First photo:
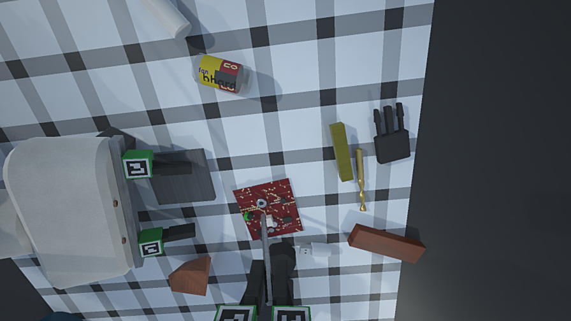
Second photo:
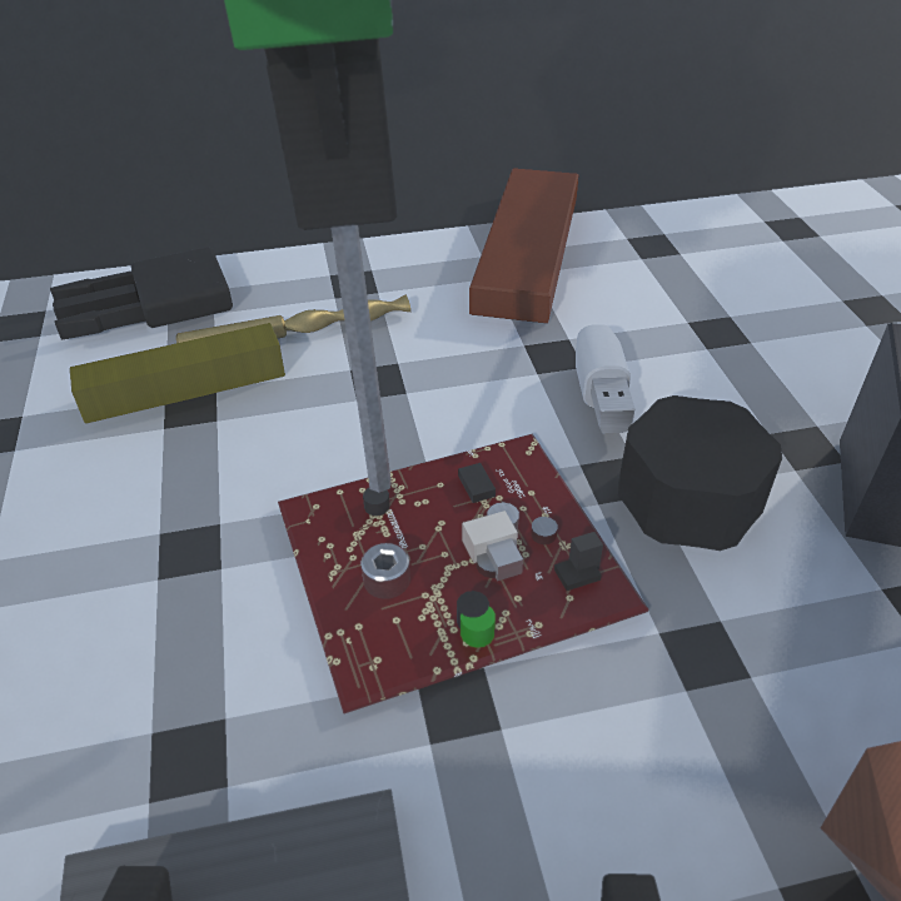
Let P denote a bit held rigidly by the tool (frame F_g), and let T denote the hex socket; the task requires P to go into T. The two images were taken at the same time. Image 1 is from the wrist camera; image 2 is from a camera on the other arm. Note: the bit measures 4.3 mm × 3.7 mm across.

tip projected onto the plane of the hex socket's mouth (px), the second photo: [386, 545]
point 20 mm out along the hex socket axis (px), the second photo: [377, 488]
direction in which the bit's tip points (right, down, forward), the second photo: [0.06, 0.82, 0.57]
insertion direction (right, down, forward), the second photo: [0.01, 0.73, 0.69]

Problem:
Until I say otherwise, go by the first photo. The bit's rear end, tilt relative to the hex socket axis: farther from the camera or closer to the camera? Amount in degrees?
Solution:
4 degrees closer

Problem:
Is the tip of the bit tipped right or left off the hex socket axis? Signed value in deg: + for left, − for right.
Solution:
8
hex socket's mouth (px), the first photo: [261, 203]
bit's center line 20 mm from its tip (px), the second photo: [367, 393]
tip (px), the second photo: [380, 486]
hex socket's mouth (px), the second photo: [384, 560]
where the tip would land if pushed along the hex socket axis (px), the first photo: [265, 204]

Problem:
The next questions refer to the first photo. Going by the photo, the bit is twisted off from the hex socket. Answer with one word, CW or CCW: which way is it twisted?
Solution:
CW

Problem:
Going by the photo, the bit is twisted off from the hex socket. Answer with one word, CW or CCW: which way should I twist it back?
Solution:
CCW
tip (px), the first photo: [263, 215]
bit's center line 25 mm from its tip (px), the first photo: [264, 235]
